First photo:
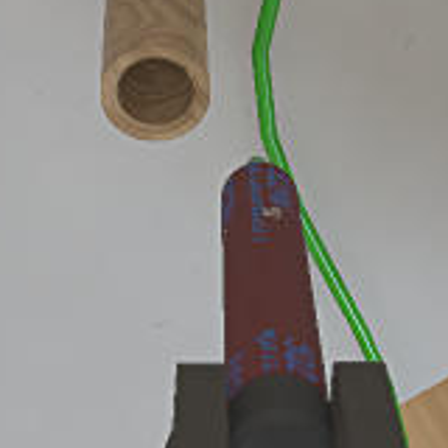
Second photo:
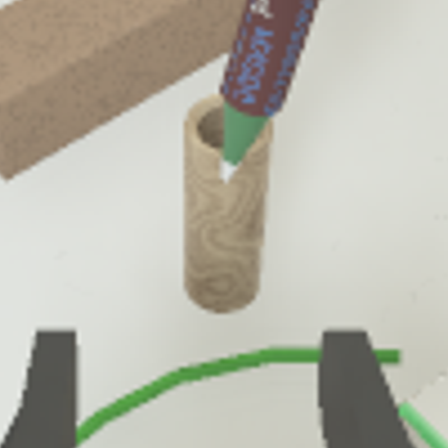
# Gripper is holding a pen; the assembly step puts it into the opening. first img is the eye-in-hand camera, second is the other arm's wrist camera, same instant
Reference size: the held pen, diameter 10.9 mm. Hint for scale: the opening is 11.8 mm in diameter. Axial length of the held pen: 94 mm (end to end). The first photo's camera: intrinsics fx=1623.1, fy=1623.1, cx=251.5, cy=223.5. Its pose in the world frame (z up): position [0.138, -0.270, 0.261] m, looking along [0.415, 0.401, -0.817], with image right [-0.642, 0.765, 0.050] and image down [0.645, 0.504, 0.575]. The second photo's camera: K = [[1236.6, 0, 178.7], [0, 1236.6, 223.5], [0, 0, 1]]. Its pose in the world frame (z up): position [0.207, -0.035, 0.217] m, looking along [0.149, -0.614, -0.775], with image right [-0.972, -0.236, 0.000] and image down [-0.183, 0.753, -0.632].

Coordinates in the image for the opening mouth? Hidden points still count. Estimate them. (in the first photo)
[155, 95]

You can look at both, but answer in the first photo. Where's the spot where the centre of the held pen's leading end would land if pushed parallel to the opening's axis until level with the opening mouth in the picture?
[254, 142]

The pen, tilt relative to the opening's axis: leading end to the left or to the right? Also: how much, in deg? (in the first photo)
1° right

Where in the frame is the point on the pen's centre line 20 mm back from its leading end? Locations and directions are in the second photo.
[254, 89]

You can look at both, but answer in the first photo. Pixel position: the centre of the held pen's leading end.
[256, 156]

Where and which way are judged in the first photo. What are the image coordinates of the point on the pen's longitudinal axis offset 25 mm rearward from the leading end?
[261, 214]

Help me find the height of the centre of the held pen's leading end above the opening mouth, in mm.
4

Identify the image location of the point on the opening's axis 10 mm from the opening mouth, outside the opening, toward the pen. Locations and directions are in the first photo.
[155, 130]

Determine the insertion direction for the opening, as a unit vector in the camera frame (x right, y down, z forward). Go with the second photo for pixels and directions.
[0.00, 0.63, 0.77]

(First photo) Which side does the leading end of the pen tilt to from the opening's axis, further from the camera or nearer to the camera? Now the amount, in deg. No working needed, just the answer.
14° further

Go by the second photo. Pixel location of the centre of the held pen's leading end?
[225, 178]

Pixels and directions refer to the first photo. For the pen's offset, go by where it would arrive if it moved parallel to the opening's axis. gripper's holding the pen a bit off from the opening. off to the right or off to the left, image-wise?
to the right

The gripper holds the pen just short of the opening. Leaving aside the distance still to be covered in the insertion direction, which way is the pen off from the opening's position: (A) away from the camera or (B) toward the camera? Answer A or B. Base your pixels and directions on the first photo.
A

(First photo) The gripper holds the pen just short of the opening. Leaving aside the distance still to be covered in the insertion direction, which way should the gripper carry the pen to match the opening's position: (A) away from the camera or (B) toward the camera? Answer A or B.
B

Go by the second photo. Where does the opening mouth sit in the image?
[229, 124]

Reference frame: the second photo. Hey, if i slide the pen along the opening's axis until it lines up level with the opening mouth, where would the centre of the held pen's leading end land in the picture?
[224, 194]

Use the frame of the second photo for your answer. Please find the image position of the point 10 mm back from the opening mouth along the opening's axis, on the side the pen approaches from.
[230, 85]
